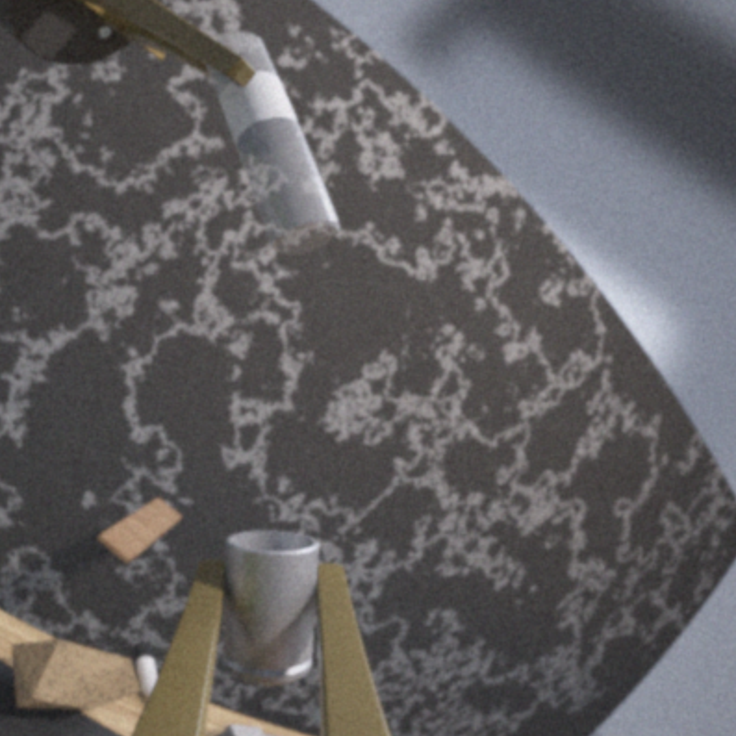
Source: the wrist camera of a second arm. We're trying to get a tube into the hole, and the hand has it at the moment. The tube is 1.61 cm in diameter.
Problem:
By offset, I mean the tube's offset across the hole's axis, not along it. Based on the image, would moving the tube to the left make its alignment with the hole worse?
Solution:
No
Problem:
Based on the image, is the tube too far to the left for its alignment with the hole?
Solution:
No
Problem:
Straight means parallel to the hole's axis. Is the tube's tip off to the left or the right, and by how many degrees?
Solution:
The right, 19.7°
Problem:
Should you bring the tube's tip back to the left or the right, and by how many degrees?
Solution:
The left, 19.7°
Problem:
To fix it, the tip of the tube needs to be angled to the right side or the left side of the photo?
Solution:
It needs to be angled to the left side.
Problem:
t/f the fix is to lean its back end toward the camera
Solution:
true
